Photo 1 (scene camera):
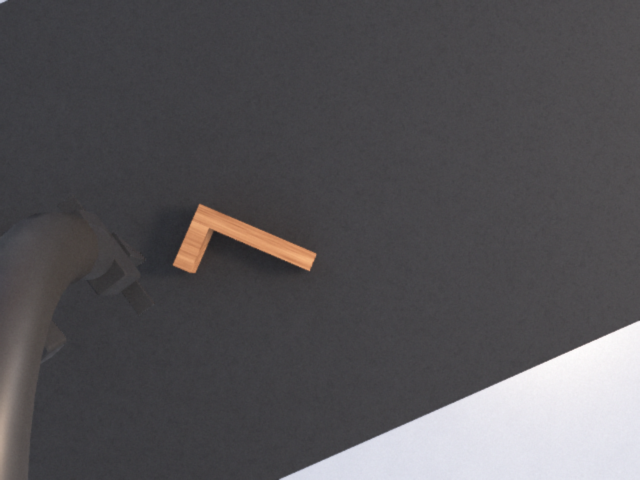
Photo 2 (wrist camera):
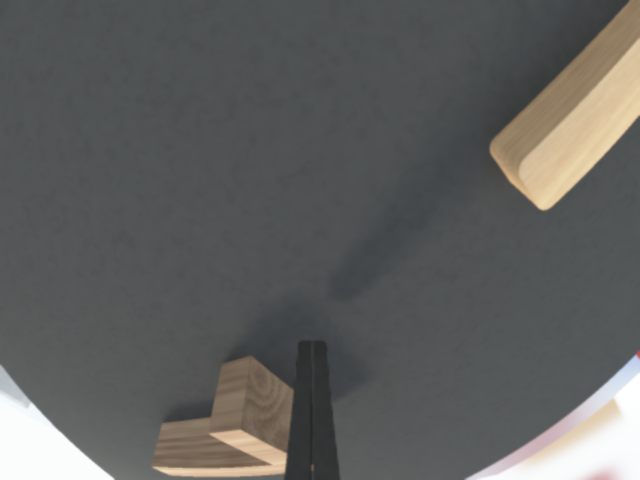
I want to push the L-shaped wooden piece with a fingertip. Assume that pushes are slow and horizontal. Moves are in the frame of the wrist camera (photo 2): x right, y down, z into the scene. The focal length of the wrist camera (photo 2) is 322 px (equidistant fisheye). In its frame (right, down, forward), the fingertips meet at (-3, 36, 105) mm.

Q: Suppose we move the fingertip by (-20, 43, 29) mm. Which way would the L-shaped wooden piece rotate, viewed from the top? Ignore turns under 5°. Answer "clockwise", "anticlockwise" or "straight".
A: straight

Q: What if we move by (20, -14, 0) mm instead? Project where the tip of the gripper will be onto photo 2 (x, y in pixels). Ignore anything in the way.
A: (372, 305)

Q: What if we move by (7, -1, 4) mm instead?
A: (332, 342)
